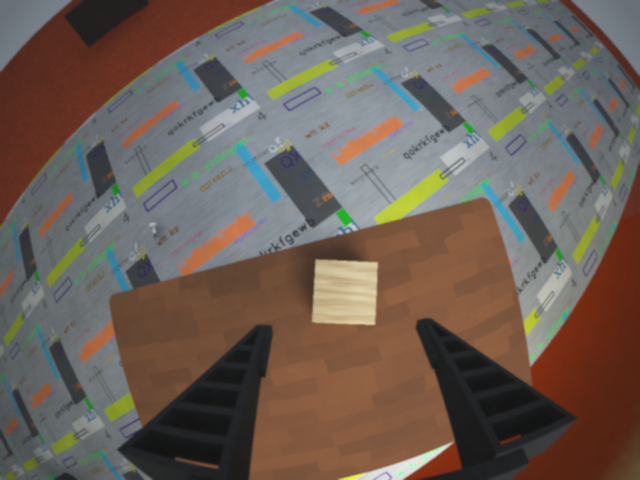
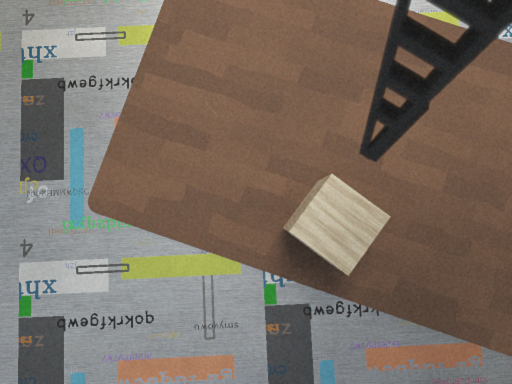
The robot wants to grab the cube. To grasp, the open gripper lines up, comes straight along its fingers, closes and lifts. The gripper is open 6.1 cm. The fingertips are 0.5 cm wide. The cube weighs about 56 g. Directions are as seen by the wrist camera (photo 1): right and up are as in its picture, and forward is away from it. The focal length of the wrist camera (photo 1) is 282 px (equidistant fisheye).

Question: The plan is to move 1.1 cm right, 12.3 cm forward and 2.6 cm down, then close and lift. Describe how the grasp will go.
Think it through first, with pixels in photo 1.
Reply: Open fingertips: (310, 313) and (380, 311)
Their height above the table: 0.6 cm
Way in: clear.
The fingers overlap it by 1.5 cm from their tips.
Width at the pads: 4.5 cm
Once gripped, the pads press on it head-on.
Weight: about 56 g
Center of mass: (343, 292)
The pads can hold that.
Answer: It's held firmly, and lifts cleanly.

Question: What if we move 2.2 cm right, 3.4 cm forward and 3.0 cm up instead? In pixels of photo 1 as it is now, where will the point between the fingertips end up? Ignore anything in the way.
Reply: (381, 252)

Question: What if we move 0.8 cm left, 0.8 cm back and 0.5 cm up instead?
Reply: (327, 321)
